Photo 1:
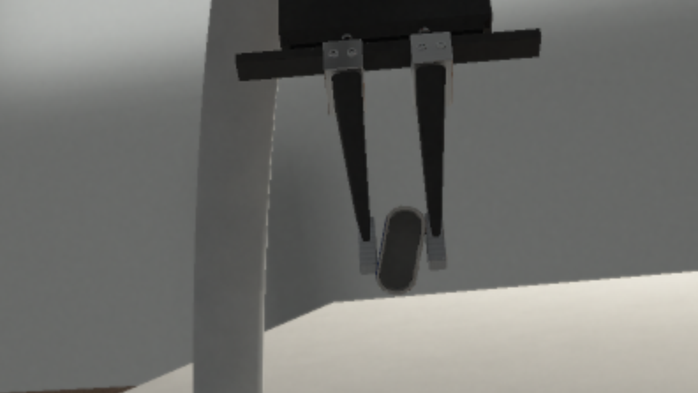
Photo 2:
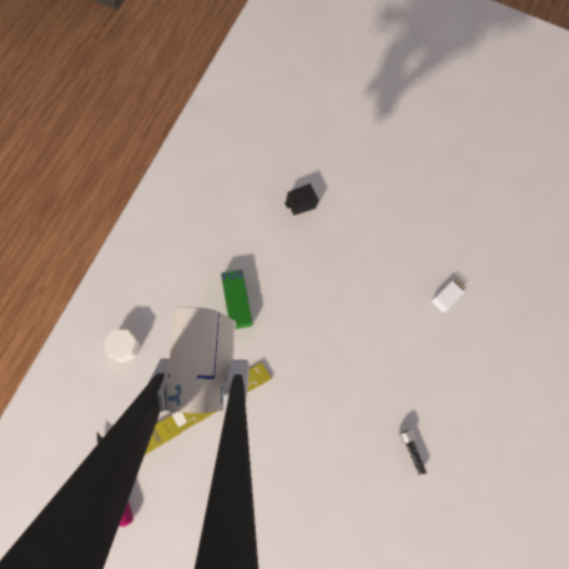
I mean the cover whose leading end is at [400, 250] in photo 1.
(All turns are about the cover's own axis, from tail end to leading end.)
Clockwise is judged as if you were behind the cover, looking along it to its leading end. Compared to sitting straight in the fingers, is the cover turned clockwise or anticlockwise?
Anticlockwise
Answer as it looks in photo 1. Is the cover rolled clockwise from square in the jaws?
Yes
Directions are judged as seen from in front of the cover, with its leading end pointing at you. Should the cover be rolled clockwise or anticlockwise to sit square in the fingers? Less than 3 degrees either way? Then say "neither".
Anticlockwise
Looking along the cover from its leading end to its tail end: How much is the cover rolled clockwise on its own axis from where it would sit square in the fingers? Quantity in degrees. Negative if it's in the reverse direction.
14
